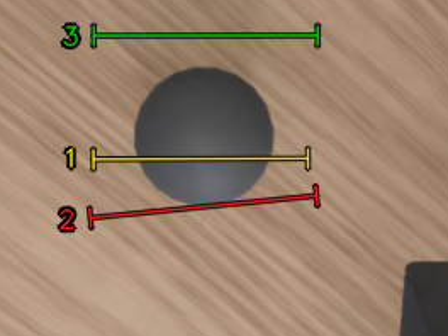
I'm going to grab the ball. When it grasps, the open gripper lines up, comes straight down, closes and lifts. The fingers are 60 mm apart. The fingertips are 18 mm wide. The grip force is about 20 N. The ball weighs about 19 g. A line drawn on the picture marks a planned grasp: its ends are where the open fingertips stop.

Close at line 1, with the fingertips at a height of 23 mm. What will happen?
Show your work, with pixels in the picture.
Open fingertips: (93, 159) and (307, 158)
Way in: clear.
The fingers overlap it by 16 mm from their tips.
Width at the pads: 37 mm
Once gripped, the pads press on it about 10° from head-on.
Weight: about 19 g
Center of mass: (204, 136), 5 mm horizontally from the middle of where it's gripped
The pads can hold that.
Answer: It's held firmly, and lifts cleanly.
